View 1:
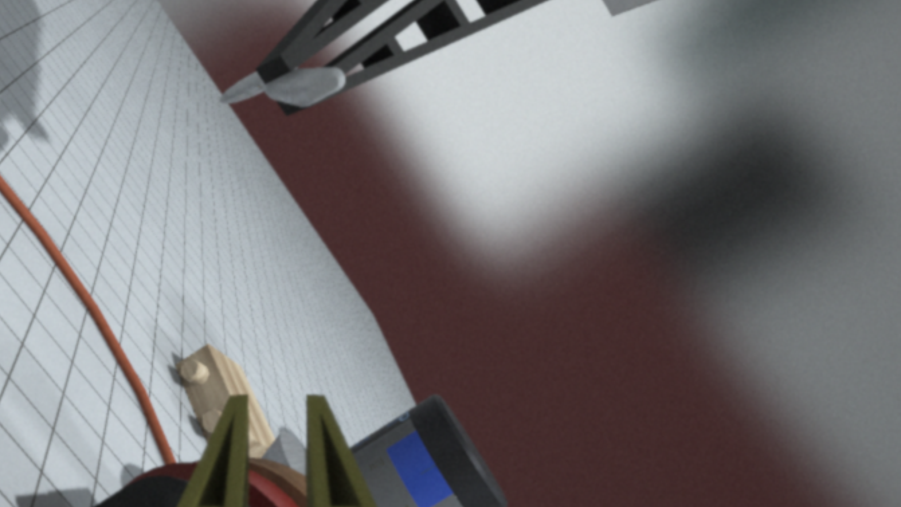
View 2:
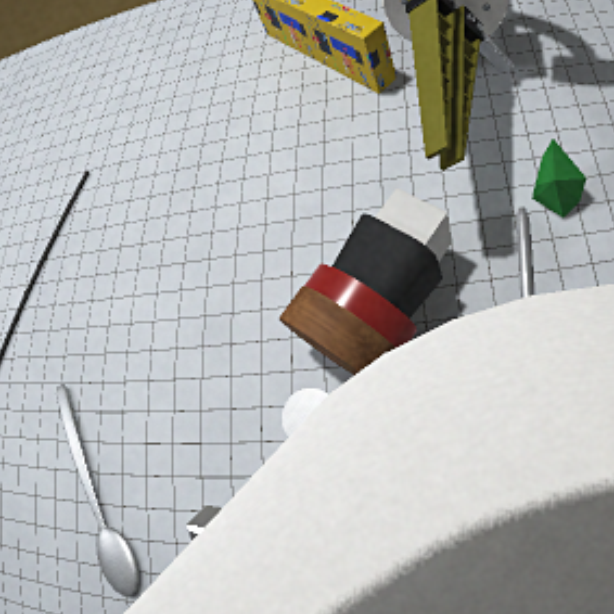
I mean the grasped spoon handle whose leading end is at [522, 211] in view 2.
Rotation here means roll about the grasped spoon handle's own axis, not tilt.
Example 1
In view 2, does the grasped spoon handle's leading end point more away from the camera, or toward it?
Away

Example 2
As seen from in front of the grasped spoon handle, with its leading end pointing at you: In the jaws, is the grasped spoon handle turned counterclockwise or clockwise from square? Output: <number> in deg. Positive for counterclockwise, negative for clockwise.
-7

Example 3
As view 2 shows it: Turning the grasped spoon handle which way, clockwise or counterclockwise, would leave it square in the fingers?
Clockwise
